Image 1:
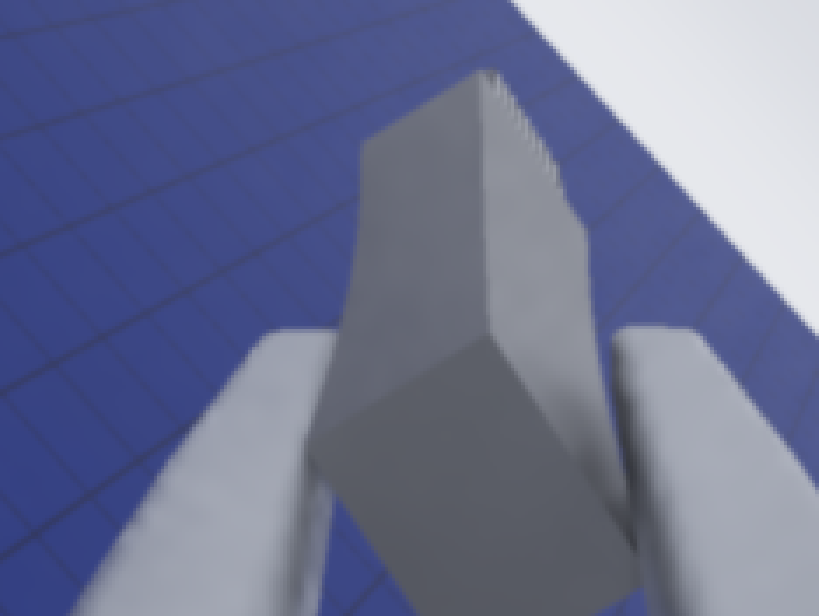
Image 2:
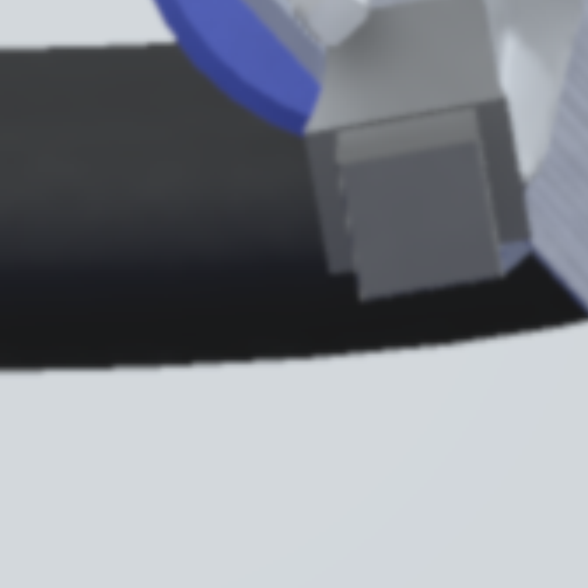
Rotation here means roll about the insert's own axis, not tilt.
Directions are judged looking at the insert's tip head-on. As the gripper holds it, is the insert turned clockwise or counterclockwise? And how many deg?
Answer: 32° clockwise
